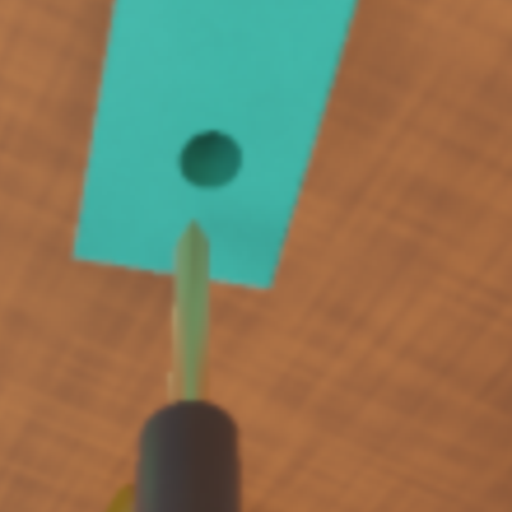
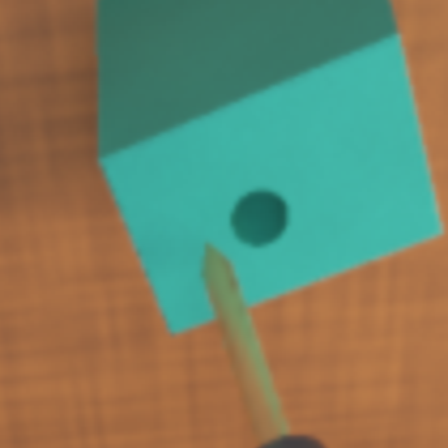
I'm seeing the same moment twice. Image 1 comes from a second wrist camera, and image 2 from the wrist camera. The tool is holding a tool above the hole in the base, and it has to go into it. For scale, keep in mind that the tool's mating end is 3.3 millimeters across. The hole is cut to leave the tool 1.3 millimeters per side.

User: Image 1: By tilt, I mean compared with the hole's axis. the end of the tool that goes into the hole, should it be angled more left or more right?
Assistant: right
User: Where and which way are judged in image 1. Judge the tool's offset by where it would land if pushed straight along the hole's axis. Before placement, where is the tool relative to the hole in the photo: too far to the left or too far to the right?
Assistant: It's too far to the left.
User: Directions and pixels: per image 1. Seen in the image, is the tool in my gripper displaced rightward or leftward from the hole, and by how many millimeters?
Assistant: Leftward, 0.7 mm
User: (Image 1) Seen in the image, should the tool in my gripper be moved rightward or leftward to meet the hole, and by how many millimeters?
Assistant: Rightward, 0.7 mm
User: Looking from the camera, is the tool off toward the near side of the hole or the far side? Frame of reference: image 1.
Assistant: Far side
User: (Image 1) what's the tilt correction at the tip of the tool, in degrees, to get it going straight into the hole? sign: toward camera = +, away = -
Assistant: +7°
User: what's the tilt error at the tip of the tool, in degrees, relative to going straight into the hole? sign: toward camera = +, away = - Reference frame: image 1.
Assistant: -7°
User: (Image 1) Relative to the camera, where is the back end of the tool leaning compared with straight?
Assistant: Toward the camera
